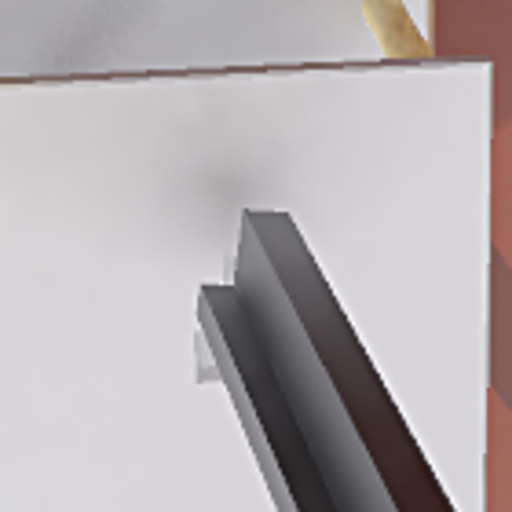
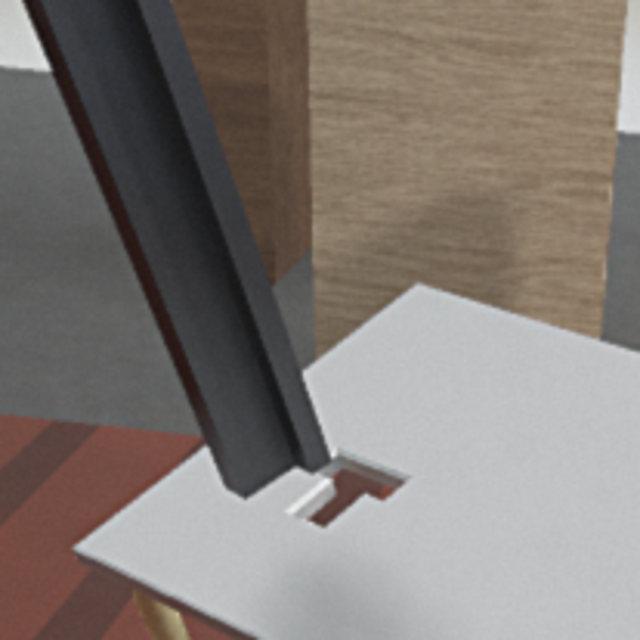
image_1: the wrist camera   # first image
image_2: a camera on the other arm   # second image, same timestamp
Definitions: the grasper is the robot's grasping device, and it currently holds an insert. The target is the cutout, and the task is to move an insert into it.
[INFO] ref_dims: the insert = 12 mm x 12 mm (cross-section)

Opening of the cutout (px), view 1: (259, 318)
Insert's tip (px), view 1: (258, 264)
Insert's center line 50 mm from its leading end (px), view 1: (361, 470)
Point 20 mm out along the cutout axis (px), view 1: (280, 392)
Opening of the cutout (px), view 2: (339, 490)
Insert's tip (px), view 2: (271, 470)
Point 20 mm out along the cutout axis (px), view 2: (304, 367)
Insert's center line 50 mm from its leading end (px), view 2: (123, 89)
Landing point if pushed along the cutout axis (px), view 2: (292, 536)
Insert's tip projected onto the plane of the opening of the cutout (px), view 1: (248, 227)
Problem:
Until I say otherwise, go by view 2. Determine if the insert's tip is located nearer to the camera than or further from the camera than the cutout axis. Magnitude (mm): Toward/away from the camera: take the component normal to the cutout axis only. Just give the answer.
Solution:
Nearer, 7 mm
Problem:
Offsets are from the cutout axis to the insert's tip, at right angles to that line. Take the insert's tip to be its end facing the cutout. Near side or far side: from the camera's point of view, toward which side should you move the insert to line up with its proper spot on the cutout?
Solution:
Far side
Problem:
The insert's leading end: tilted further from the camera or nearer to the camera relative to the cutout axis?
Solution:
Nearer
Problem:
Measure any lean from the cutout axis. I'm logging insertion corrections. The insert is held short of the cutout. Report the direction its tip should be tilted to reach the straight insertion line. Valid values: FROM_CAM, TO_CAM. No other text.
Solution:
FROM_CAM
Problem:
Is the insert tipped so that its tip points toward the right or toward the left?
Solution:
Its tip points toward the right.
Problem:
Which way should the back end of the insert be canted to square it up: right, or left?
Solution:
It should be canted right.
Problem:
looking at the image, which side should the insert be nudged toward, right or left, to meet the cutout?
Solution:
right
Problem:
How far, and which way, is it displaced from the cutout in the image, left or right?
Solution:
8 mm left
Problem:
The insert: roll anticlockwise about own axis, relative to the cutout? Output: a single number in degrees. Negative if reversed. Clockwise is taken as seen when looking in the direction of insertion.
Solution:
-9
